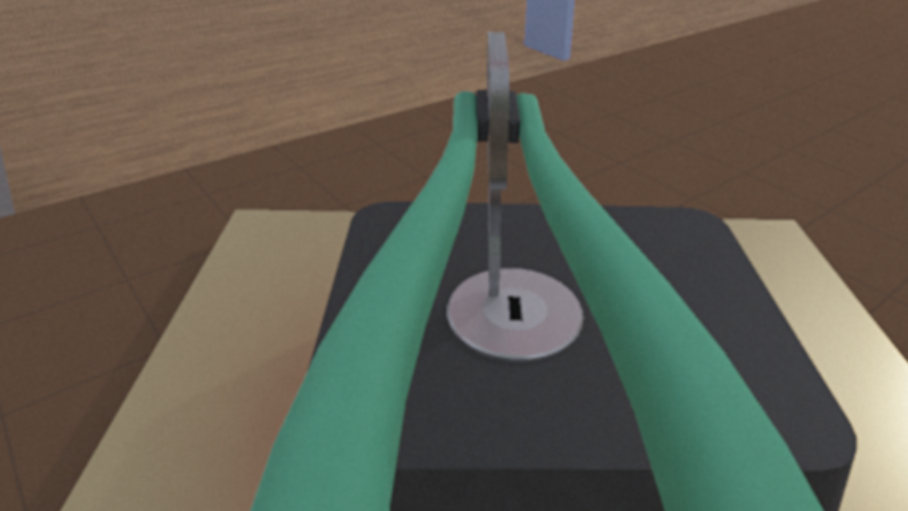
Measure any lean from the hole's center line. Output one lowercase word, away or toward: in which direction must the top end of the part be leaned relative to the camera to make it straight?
away
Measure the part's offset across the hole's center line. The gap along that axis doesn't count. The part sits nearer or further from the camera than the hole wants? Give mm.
Further, 4 mm.
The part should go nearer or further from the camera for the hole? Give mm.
Nearer, 4 mm.
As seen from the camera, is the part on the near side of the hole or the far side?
far
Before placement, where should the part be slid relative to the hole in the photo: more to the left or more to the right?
It should be slid more to the right.
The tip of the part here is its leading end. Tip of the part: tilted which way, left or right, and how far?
2° to the right
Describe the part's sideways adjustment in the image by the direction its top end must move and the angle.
Right, 2°
